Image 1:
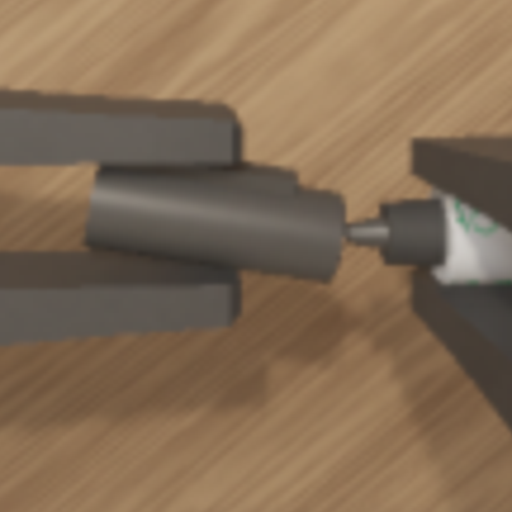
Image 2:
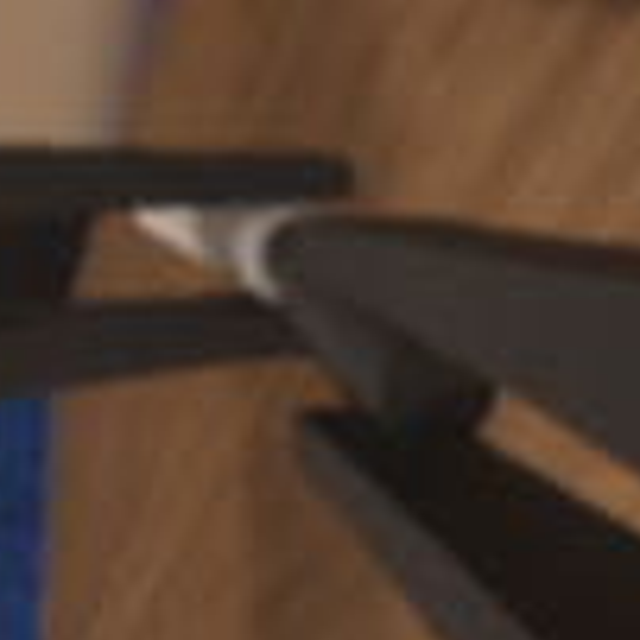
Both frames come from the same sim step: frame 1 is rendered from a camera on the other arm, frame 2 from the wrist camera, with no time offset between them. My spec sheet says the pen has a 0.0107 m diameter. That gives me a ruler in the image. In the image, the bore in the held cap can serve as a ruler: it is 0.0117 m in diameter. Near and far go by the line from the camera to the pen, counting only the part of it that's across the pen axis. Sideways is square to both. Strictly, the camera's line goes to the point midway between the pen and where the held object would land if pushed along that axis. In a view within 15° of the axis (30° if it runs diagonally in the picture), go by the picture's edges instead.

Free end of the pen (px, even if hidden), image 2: (330, 272)
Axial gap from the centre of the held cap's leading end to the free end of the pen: 2 mm
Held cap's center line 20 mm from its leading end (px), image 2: (380, 329)
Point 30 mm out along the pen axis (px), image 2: (420, 315)
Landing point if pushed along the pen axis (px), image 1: (348, 237)
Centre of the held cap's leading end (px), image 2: (324, 273)
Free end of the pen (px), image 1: (347, 233)
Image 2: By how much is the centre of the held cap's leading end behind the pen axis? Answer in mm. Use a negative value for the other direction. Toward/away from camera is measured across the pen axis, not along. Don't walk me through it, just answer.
-2
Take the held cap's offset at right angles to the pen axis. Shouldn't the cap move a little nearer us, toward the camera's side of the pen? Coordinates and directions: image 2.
No
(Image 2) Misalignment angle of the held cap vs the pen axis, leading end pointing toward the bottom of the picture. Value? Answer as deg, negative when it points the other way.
-9
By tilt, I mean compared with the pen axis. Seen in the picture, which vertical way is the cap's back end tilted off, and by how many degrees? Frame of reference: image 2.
Down, 9°
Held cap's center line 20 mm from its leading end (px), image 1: (205, 217)
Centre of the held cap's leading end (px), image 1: (334, 237)
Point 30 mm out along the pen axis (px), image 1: (151, 235)
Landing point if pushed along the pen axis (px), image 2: (319, 270)
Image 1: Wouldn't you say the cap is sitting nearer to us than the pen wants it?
Yes
